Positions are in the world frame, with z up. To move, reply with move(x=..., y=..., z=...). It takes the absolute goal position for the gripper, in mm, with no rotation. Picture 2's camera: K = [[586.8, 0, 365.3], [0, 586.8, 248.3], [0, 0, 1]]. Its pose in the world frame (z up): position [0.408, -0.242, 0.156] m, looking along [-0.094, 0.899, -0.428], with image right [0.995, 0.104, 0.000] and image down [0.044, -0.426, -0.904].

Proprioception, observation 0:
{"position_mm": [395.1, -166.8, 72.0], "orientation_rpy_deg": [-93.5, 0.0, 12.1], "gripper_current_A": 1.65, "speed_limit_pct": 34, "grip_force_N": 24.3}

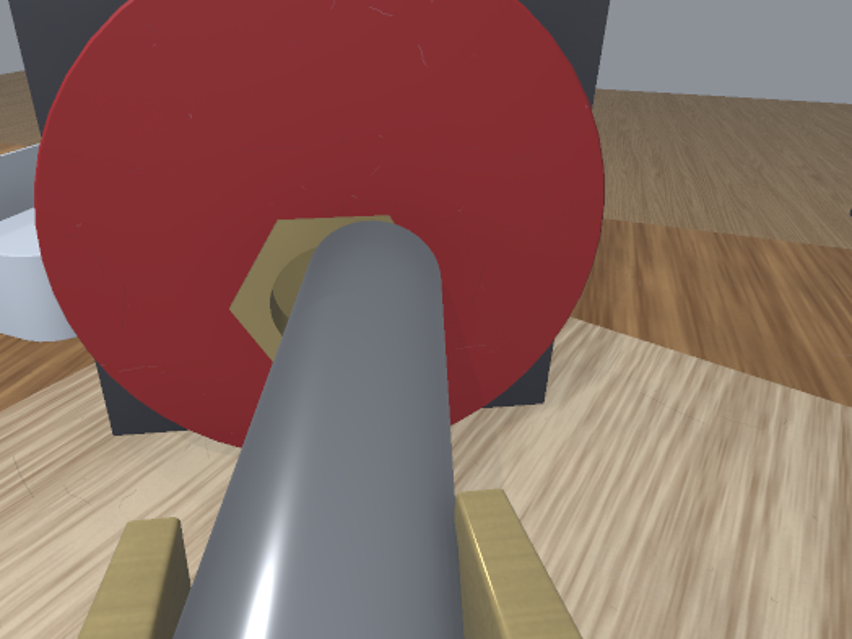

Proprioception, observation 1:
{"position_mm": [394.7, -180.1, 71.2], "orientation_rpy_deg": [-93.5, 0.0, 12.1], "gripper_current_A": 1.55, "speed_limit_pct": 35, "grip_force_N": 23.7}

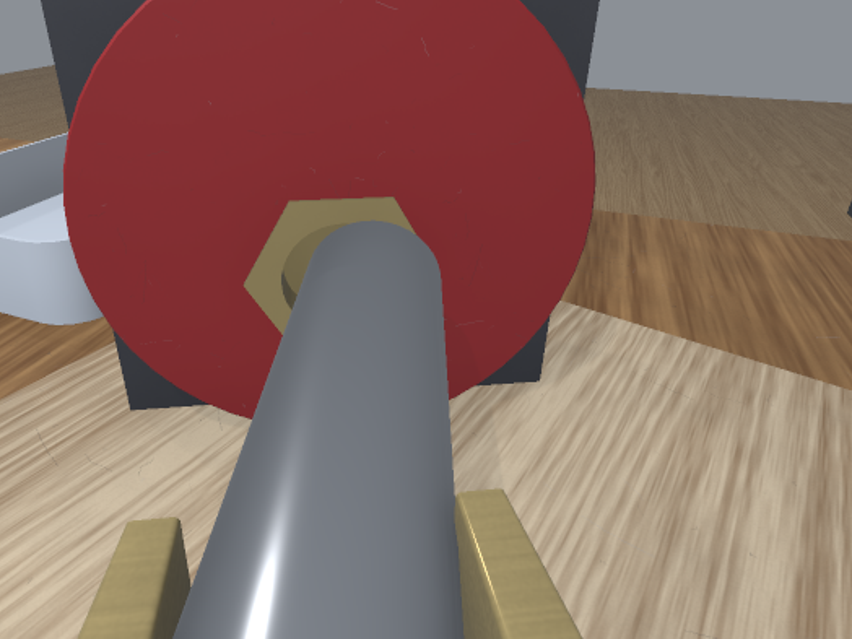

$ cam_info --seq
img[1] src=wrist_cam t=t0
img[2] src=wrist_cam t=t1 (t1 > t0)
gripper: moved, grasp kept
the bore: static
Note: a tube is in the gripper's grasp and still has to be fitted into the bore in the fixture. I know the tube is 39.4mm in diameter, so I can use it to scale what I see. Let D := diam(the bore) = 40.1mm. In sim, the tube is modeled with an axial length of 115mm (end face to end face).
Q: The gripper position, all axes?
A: [394.7, -180.1, 71.2]
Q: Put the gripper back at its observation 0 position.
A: move(x=395.1, y=-166.8, z=72.0)
